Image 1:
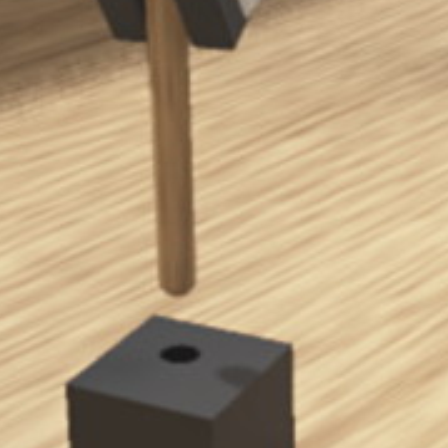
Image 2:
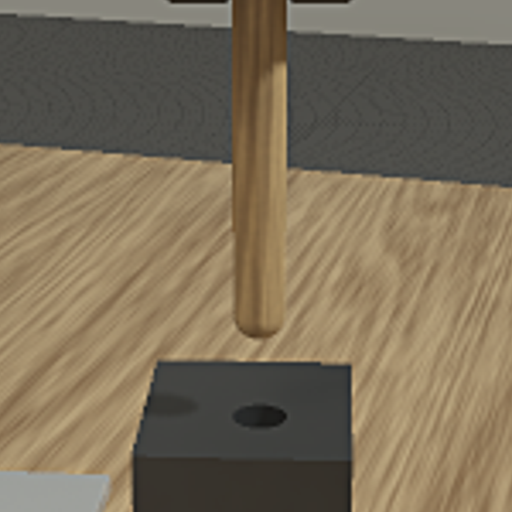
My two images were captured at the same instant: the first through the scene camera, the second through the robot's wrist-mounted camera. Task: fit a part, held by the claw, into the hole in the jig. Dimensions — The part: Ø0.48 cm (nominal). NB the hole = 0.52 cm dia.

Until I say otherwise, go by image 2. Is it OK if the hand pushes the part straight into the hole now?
Yes. It's lined up and straight, so push it straight in.
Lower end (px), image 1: (177, 295)
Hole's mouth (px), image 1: (180, 354)
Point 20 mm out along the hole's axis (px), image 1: (174, 205)
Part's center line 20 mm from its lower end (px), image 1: (171, 142)
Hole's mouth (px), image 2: (259, 416)
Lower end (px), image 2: (259, 337)
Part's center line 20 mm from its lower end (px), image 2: (259, 130)
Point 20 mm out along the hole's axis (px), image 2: (260, 217)
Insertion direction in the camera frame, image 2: [0.00, 0.94, 0.34]
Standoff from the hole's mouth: 8.1 mm
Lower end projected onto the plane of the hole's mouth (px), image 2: (259, 415)
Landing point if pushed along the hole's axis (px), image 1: (180, 354)

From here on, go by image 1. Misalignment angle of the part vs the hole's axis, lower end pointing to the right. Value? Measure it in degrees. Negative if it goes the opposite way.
0
